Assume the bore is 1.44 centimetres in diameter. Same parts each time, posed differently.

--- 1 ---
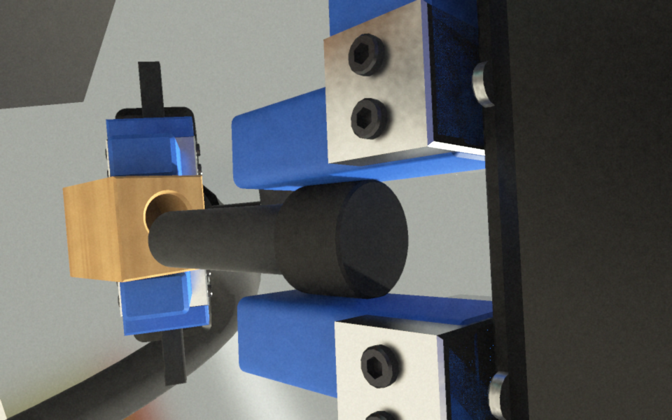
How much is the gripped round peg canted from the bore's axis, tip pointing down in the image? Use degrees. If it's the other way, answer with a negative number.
-1
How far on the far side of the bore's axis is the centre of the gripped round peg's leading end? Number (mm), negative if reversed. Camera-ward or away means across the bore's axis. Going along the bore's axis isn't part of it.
-13
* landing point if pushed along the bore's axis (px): (129, 240)

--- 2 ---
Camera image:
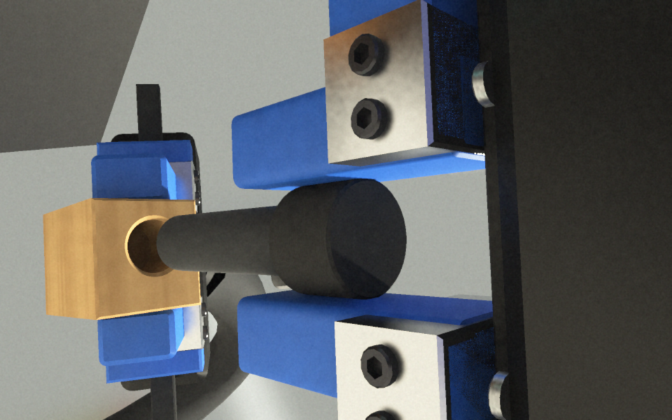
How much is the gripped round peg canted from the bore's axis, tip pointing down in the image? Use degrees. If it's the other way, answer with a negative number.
-3
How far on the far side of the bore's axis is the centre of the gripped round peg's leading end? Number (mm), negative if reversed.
2
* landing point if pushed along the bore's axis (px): (162, 245)

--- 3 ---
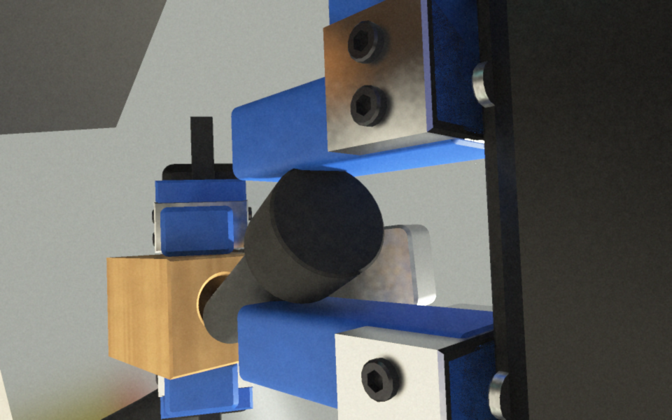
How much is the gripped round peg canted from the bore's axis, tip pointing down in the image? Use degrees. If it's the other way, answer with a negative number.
17
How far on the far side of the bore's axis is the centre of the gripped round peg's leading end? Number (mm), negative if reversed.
-1
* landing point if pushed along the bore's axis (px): (219, 314)

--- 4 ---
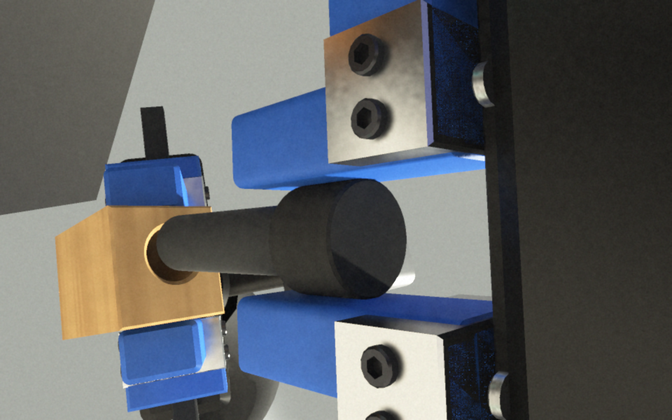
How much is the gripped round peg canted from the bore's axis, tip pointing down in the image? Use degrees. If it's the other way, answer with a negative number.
-9
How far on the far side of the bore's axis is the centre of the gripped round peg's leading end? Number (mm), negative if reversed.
1
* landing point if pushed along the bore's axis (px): (175, 245)

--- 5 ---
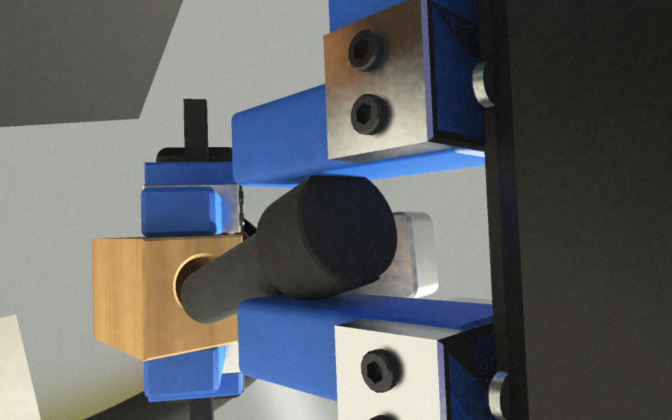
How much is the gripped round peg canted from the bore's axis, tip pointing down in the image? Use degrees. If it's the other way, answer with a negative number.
14
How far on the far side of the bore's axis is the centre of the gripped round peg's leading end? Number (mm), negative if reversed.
0
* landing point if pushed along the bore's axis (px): (200, 294)

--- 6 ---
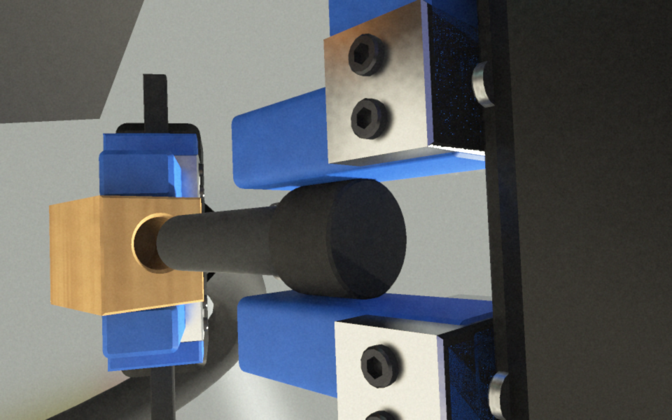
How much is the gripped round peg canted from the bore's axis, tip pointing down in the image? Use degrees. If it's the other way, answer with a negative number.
0
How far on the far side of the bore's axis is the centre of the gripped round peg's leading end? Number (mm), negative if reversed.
0
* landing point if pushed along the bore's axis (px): (161, 243)

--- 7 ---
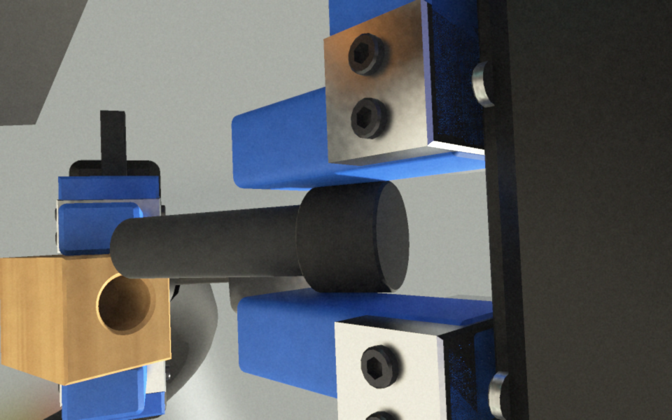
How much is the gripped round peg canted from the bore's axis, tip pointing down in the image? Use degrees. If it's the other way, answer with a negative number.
2
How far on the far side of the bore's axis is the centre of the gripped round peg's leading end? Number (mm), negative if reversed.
-8
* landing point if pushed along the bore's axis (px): (102, 249)

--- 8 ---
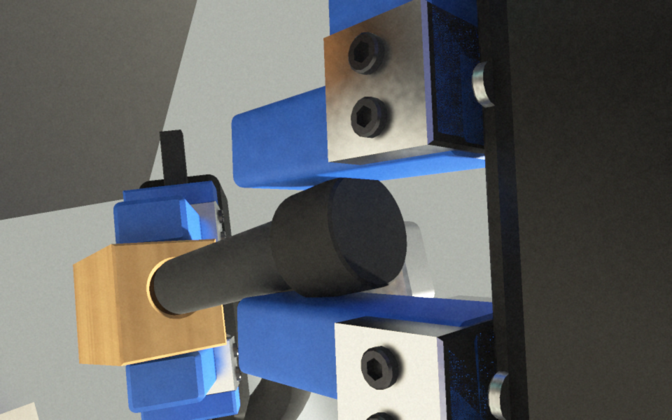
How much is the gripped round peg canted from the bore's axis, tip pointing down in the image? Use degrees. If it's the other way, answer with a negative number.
2
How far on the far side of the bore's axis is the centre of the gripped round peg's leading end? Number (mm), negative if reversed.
-3
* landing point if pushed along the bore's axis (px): (167, 288)
